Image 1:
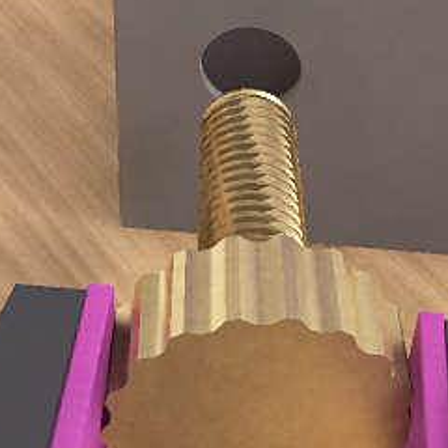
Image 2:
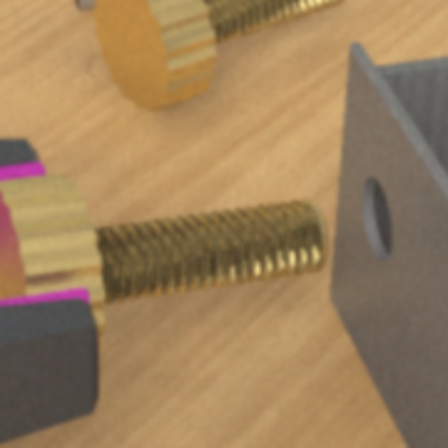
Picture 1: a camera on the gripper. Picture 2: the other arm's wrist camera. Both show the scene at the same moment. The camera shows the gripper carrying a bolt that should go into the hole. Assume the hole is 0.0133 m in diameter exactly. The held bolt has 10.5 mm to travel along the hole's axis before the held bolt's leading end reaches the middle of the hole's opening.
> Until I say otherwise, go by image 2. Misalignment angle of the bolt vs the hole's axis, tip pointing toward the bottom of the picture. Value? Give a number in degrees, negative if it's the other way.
1
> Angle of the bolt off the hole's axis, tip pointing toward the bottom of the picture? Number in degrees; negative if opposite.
1
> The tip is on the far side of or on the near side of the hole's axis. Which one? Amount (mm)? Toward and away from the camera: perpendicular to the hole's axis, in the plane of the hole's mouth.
Far side, 0.4 mm
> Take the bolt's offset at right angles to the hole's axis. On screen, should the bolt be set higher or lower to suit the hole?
higher
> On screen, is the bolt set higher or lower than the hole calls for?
lower
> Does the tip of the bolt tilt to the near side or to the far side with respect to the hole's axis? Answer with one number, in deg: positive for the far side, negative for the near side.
7
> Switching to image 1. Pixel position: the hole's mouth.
(250, 70)
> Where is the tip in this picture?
(247, 127)
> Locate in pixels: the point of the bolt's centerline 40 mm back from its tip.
(257, 356)
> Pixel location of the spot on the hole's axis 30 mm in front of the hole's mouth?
(232, 228)
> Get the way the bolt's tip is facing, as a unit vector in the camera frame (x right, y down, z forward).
[-0.06, -0.62, 0.78]
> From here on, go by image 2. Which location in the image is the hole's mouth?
(377, 218)
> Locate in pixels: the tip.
(313, 235)
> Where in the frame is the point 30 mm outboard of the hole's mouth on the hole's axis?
(191, 247)
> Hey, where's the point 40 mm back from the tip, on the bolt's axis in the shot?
(67, 271)
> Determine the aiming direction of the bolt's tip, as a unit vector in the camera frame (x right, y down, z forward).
[0.93, -0.11, 0.35]
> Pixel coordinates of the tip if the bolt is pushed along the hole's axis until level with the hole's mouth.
(377, 225)
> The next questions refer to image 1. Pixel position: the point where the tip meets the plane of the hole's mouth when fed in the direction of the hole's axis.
(252, 77)
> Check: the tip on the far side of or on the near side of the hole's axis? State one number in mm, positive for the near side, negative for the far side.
-1.0
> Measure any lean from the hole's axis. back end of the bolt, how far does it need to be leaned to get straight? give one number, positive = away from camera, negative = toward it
+5°
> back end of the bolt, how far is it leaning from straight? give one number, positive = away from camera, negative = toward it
-5°
